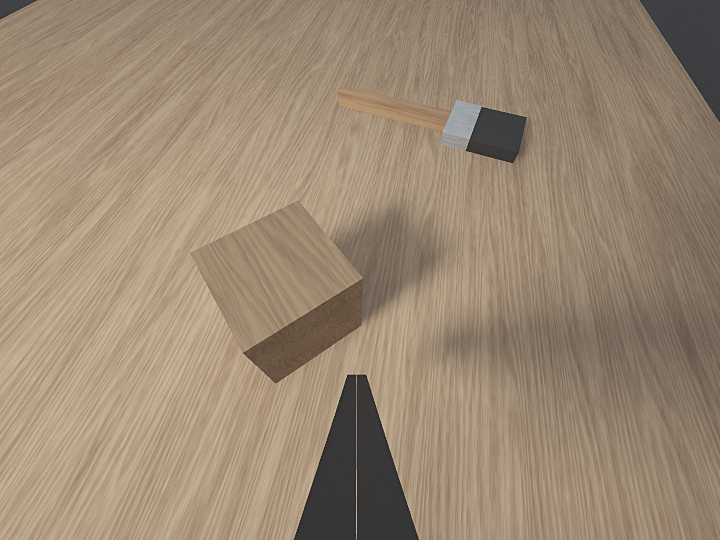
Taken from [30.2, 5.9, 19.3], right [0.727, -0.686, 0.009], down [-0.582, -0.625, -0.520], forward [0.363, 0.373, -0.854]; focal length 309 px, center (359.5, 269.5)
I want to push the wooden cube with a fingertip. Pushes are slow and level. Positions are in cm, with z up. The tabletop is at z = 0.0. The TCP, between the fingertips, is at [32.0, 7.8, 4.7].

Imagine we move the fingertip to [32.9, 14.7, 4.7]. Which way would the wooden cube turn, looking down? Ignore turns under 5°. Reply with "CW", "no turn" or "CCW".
no turn

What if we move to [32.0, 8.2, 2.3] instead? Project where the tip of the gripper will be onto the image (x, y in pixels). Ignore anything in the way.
[352, 393]

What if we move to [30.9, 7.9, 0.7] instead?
[340, 417]

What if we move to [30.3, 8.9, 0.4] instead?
[321, 412]

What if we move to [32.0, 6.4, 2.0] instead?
[375, 420]
